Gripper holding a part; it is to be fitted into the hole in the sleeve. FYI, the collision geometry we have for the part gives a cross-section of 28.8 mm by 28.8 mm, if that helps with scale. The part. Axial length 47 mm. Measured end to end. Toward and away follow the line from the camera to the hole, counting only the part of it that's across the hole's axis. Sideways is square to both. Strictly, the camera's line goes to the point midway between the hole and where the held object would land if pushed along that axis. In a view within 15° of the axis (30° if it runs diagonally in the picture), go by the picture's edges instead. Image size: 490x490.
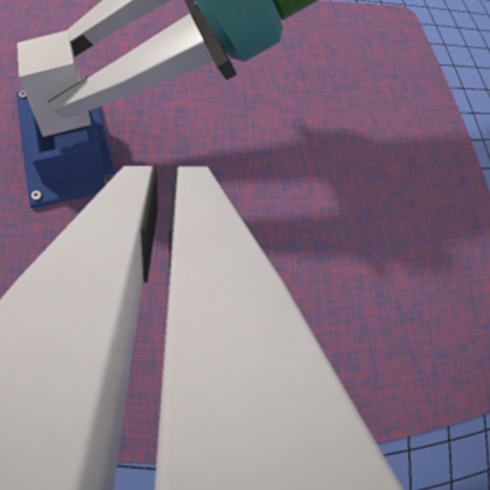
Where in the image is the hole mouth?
(60, 126)
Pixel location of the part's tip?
(63, 112)
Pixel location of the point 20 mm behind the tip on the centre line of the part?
(55, 89)
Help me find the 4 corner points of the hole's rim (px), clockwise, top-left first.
(34, 112), (80, 102), (89, 141), (39, 152)
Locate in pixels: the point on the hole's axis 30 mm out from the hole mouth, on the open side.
(51, 95)
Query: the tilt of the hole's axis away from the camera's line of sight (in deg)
37.0
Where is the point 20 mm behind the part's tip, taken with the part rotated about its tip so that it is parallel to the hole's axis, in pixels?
(57, 91)
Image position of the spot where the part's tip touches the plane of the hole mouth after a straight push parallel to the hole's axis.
(67, 124)
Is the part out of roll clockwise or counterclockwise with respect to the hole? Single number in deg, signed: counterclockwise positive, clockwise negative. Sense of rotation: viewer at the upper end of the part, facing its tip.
0.0
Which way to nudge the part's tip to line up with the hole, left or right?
Left
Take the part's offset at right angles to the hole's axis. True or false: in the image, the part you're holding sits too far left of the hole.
False
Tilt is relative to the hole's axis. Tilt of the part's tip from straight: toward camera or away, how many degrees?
Toward, 6.5°
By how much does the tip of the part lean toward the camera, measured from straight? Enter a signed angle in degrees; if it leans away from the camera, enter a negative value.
6.5°
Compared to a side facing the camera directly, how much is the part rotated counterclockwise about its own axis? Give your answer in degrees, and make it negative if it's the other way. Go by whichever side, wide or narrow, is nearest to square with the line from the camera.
-6.6
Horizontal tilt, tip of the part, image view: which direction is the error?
Right
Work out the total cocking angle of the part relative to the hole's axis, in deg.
6.8
